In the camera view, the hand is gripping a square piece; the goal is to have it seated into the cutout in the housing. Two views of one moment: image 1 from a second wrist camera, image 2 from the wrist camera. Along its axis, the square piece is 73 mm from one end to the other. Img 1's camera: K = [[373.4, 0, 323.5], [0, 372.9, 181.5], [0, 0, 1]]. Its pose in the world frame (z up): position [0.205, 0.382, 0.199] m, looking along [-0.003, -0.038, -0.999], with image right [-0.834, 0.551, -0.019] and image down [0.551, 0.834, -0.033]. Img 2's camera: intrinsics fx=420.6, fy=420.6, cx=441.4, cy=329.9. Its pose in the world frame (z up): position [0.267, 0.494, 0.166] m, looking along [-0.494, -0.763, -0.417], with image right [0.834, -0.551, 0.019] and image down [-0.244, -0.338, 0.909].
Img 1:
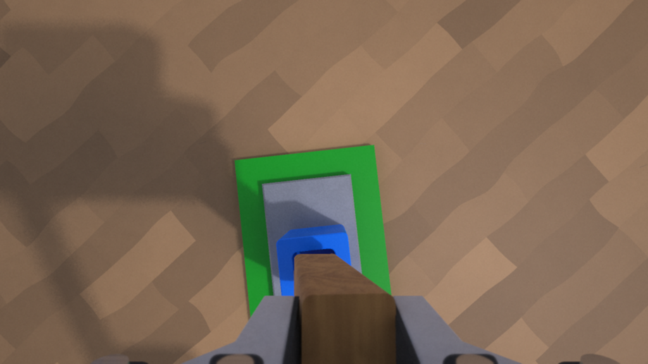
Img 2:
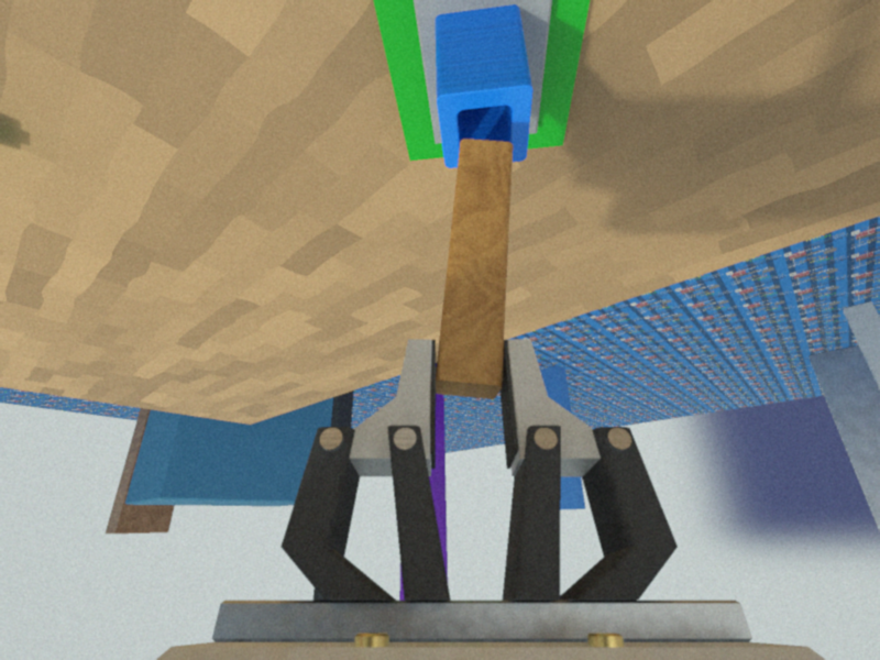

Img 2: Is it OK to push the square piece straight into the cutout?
No. Swing the square piece's rear end 7 degrees right and 3 degrees toward the camera, pivoting on its tip. Turn it 6 degrees counterclockwise, as seen from its rear end. Move the square piece 0.9 mm right and 0.7 mm toward the camera. Then push it straight in.
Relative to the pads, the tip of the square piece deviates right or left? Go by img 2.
right
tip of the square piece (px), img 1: (316, 276)
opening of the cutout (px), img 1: (315, 272)
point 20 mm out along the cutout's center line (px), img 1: (312, 284)
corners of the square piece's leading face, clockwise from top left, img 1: (294, 254), (337, 253), (338, 298), (293, 299)
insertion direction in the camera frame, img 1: [0.02, 0.03, 1.00]
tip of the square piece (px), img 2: (484, 160)
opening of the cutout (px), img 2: (484, 131)
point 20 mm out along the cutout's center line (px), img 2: (489, 178)
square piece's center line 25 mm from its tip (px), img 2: (479, 227)
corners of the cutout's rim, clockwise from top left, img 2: (456, 111), (512, 105), (510, 150), (460, 155)
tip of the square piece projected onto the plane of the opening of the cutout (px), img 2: (482, 134)
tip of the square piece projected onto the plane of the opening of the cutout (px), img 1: (317, 269)
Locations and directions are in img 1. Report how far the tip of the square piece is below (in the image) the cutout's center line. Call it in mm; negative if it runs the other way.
-0.9
